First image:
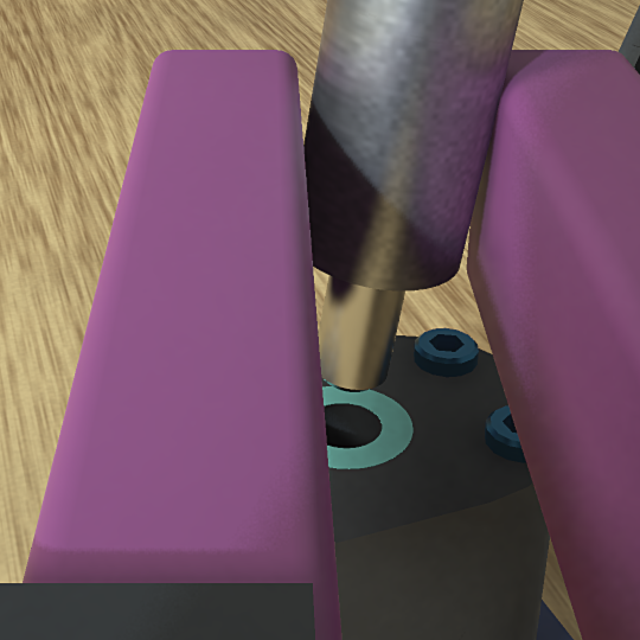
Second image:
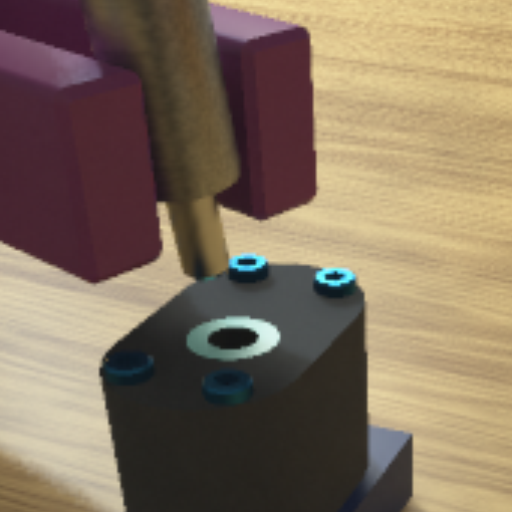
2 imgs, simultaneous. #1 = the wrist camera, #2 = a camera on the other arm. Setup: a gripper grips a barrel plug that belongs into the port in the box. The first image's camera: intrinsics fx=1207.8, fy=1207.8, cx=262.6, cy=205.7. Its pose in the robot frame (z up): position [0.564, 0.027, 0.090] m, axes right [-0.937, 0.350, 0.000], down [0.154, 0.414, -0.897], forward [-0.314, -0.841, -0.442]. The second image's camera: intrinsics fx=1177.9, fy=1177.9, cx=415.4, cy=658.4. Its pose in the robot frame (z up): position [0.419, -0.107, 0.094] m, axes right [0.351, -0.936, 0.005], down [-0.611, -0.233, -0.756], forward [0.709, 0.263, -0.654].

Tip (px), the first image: [348, 376]
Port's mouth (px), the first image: [344, 425]
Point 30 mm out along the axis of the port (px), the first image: [357, 61]
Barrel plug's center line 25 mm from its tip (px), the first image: [413, 55]
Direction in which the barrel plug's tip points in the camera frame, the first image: [-0.14, 0.89, 0.44]
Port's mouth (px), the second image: [233, 338]
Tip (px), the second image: [207, 272]
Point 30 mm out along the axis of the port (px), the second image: [203, 53]
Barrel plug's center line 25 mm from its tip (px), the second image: [152, 36]
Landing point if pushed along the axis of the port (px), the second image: [214, 329]
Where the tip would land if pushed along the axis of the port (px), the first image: [345, 452]

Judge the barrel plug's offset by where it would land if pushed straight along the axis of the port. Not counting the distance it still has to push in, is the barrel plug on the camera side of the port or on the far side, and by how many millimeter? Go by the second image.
On the far side, 2.7 mm.

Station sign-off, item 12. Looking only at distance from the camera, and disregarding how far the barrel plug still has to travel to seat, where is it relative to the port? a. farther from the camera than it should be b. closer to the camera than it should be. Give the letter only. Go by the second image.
a

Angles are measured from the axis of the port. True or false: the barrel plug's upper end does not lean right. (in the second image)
true

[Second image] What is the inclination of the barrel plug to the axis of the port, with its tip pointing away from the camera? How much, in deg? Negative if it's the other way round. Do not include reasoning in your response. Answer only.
4.8

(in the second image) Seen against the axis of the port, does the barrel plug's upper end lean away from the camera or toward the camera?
Toward
